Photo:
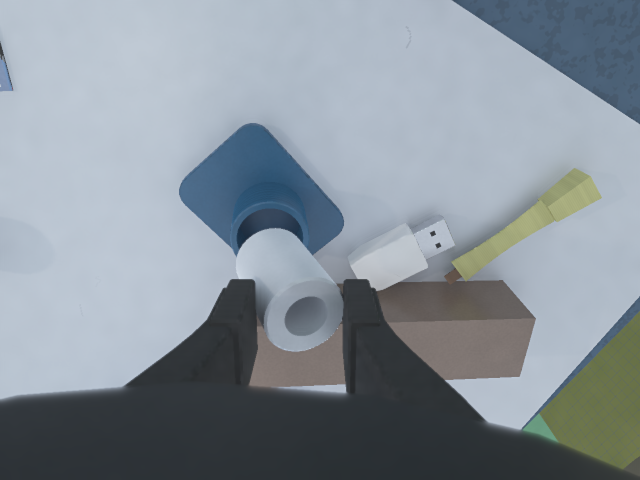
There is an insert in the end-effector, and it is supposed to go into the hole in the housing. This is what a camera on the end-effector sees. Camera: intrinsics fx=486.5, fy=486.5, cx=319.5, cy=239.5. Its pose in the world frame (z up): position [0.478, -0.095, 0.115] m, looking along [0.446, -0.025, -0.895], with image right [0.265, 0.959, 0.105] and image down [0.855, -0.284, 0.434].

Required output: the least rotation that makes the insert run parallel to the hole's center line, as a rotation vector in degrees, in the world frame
[15, -4, 0]
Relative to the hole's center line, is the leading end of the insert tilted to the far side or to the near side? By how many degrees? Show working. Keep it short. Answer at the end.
Leading end at (270, 261)
20 mm back along its center line: (294, 297)
If it were straight, that would be at (272, 300)
The difference has a component of 0.8 px to the near side
At about 3.52 px/mm, that's 0.8 / 3.52 = 0.2 mm
Its tail end leans asin(0.2 / 20) = 1° that way, so its leading end points to the far side
=> 1° to the far side
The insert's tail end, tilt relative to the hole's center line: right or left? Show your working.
Leading end at (270, 261)
20 mm back along its center line: (294, 297)
If it were straight, that would be at (272, 300)
The difference has a component of 22.0 px right
At about 4.16 px/mm, that's 22.0 / 4.16 = 5.3 mm
Its tail end leans asin(5.3 / 20) = 15° that way, so its leading end points left
=> right
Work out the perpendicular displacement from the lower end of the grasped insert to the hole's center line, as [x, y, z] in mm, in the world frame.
[0.0, 0.0, 0.0]
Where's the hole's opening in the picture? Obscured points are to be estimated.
(270, 239)
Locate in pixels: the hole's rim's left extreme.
(236, 240)
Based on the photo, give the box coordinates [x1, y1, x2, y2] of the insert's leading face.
[235, 228, 304, 292]
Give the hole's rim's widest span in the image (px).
67
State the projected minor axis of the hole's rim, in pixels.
59
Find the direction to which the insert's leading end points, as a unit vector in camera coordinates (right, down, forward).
[-0.36, -0.40, 0.84]
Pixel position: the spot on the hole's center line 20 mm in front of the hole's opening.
(271, 271)
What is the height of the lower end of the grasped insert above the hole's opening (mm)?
14.0
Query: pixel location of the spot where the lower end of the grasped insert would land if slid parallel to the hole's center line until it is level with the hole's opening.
(270, 239)
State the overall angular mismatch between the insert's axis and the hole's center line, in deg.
15
